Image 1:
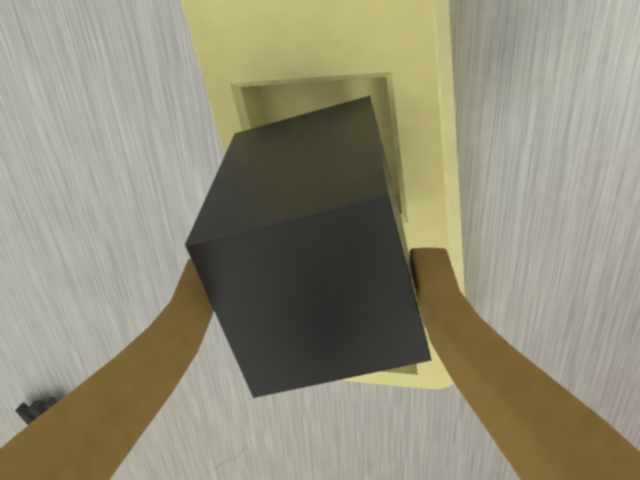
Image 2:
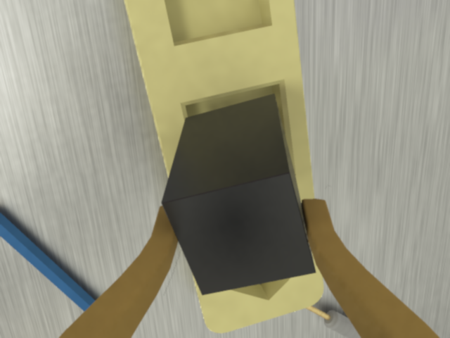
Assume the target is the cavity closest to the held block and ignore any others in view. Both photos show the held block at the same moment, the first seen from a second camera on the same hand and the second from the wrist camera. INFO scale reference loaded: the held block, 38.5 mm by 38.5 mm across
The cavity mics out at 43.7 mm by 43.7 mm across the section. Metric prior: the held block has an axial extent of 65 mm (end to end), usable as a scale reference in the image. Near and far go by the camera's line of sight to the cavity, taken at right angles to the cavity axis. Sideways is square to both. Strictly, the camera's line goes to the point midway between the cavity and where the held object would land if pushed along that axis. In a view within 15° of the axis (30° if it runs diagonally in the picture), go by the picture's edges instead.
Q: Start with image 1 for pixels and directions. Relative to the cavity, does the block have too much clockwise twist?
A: No.
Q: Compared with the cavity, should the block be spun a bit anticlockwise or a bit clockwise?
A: clockwise
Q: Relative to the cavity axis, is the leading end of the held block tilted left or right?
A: Left
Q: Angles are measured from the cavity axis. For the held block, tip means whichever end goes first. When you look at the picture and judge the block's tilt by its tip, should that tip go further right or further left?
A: The tip should go further right.
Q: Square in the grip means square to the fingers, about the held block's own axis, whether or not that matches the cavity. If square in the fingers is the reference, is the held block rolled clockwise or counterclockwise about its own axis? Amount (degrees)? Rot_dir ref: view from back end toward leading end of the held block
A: Counterclockwise, 12.9°
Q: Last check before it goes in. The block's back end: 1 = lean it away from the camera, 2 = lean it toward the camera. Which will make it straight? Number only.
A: 1
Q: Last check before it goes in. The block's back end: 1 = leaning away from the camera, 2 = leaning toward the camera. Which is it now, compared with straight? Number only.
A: 2
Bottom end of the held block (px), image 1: (320, 177)
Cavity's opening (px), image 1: (321, 155)
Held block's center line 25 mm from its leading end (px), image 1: (318, 215)
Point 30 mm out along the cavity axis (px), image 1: (289, 207)
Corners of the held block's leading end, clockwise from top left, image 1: (234, 133), (370, 94), (401, 219), (277, 250)
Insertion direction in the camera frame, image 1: [0.28, -0.57, 0.77]
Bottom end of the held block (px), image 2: (241, 145)
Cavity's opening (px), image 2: (241, 141)
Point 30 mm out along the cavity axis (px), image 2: (261, 163)
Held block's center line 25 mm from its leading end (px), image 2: (241, 174)
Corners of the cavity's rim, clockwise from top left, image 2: (185, 106), (280, 84), (291, 172), (205, 195)
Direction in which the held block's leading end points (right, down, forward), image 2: [0.03, -0.49, 0.87]
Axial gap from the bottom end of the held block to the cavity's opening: 10.4 mm
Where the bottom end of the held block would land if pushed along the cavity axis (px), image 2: (235, 138)
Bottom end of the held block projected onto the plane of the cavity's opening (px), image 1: (330, 160)
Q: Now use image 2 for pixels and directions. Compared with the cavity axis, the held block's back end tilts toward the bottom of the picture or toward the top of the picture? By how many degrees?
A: Down, 8.1°
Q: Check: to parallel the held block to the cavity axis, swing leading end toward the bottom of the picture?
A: Yes
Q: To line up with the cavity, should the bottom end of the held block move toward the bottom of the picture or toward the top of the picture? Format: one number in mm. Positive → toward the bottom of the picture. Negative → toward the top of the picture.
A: 1.5
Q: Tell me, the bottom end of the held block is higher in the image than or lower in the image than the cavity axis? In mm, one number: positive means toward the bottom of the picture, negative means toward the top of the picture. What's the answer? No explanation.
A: -1.5
